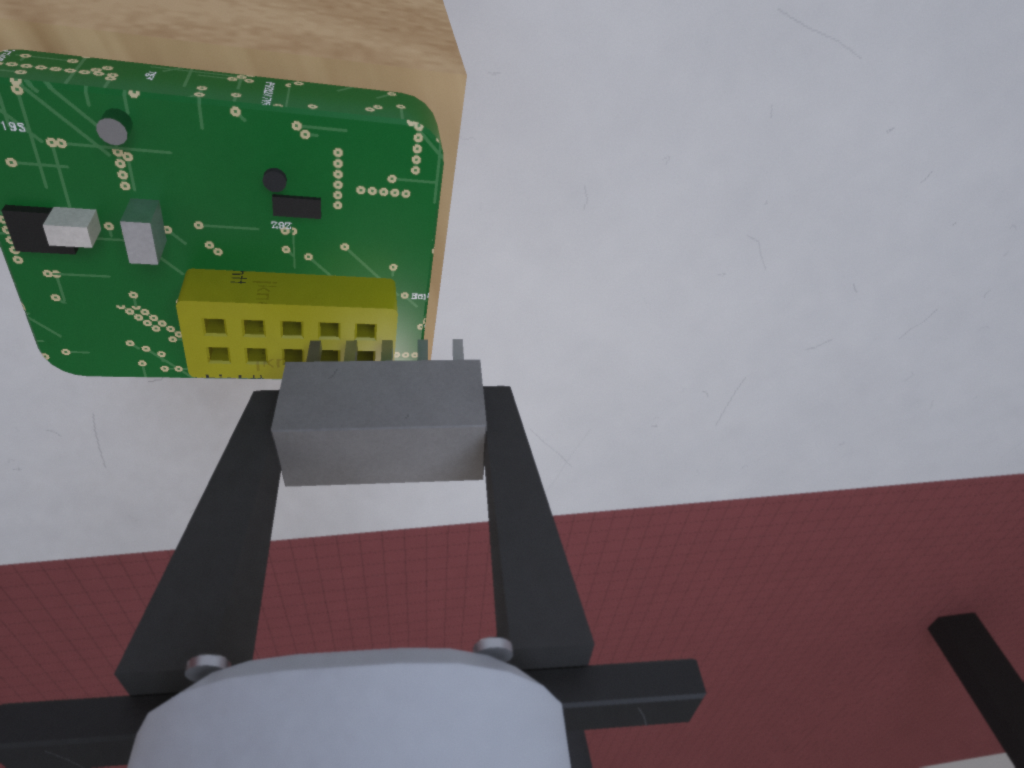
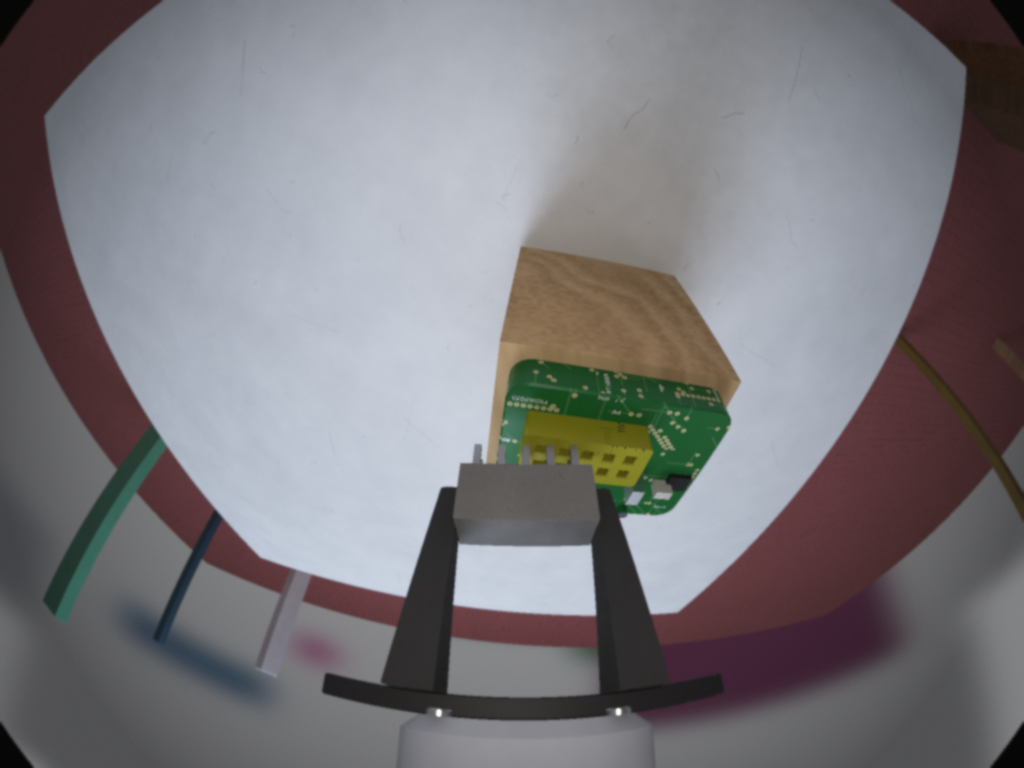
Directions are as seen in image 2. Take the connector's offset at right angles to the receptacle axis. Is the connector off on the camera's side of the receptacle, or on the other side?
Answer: the camera's side
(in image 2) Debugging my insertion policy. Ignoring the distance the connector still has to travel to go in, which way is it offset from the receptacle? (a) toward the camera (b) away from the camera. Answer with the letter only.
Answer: a
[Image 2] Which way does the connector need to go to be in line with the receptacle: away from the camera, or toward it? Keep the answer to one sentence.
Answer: It needs to go away from the camera.
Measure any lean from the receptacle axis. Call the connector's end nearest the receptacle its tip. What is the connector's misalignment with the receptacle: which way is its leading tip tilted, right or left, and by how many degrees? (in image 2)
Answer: Left, 4 degrees
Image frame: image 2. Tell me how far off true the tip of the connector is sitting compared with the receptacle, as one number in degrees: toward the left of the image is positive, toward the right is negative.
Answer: 4°
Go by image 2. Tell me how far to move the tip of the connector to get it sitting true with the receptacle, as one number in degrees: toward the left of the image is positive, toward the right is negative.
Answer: -4°
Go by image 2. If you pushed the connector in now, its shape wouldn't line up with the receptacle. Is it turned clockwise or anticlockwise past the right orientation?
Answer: It's turned anticlockwise past it.
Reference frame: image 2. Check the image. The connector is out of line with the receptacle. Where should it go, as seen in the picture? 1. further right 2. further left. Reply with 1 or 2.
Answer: 1
